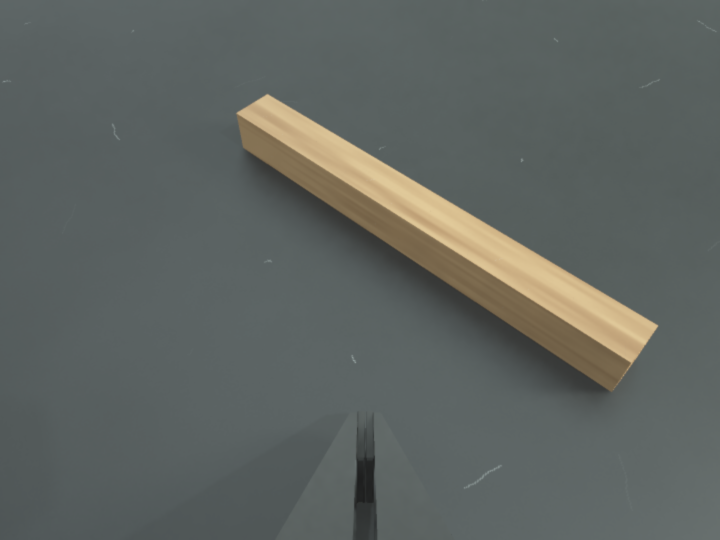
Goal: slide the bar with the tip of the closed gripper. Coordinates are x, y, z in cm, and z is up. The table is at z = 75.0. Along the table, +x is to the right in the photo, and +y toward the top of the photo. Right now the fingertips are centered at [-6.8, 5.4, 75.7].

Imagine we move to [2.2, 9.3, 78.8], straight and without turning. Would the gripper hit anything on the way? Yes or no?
No
